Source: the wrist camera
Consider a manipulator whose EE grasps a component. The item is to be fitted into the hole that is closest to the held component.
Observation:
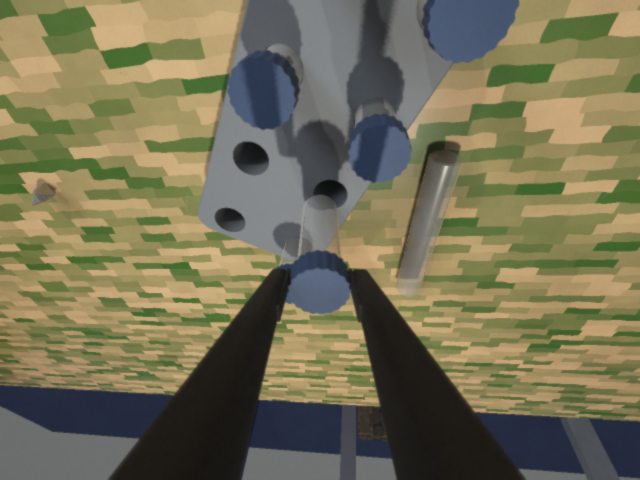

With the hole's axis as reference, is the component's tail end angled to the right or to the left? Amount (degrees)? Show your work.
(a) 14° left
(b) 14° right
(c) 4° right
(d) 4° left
Leading end at [319, 209]
50 mm back along its center line: [319, 263]
If it were straight, that would be at [309, 274]
The difference has a component of 8.1 px to the right
At about 2.23 px/mm, that's 8.1 / 2.23 = 3.6 mm
Its tail end leans asin(3.6 / 50) = 4° that way, so its leading end points to the left
=> c

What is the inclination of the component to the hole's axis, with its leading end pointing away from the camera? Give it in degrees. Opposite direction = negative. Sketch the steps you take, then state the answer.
If it were straight, the component would be seen about 36° from end-on
It's seen about 28° from end-on
Its tail end leans 36 - 28 = 8° nearer to the camera, so its leading end points further from the camera
=> 8

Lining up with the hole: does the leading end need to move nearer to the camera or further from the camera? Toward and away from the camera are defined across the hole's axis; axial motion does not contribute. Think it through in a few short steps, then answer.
Leading end at [319, 209], hole at [330, 194]
Gap along the axis ≈ 8.4 mm
Pushed straight in, it lands at [321, 201]
Its miss has a component of 7.7 px further from the camera
Scale that way ≈ 1.41 px/mm
Offset = 7.7 / 1.41 = 5.5 mm
=> Nearer
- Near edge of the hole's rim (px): [332, 179]
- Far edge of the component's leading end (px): [318, 222]
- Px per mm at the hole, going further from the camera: 1.4
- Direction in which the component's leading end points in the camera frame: [0.00, -0.56, 0.83]
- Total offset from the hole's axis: 7.3 mm
